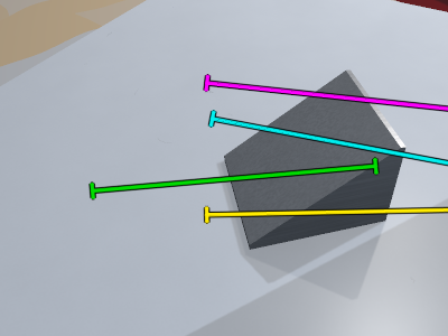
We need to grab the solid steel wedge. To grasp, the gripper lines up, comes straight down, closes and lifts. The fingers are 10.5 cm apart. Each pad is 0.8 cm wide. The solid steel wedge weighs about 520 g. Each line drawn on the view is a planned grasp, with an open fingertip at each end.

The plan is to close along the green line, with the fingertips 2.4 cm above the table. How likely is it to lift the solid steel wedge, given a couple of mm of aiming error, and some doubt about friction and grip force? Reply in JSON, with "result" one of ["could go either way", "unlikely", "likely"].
{"result": "unlikely"}
